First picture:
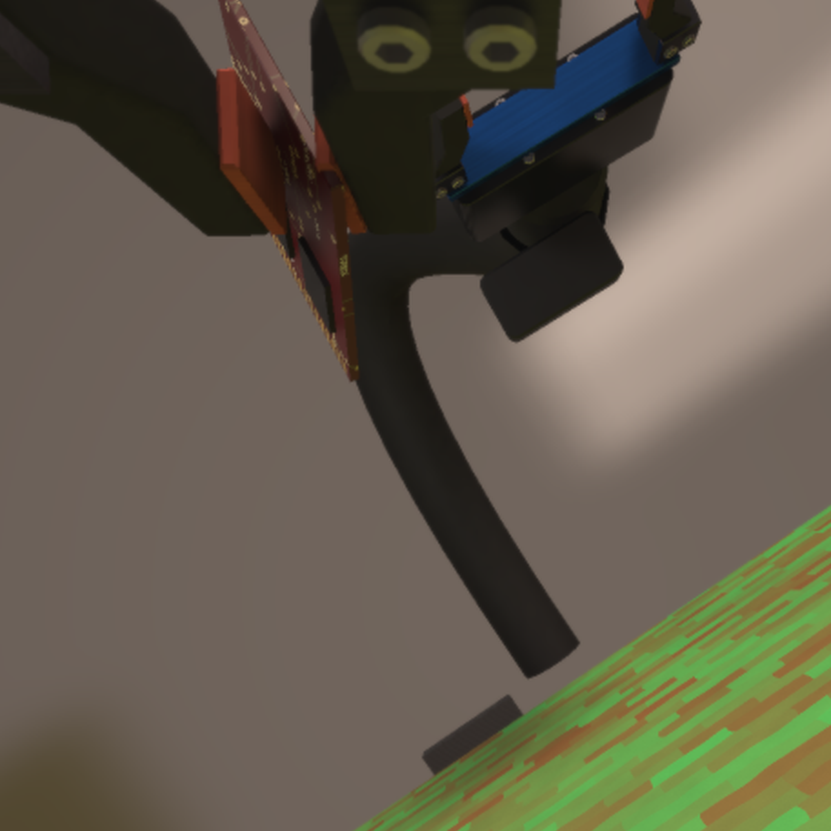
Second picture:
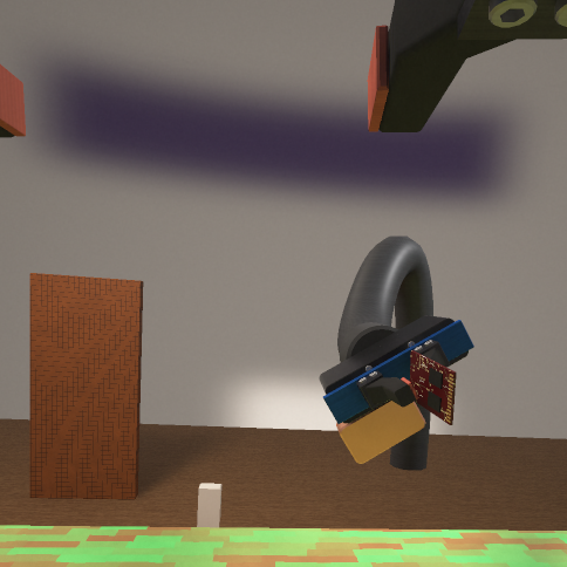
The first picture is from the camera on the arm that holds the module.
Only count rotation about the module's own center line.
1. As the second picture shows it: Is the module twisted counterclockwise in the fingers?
No
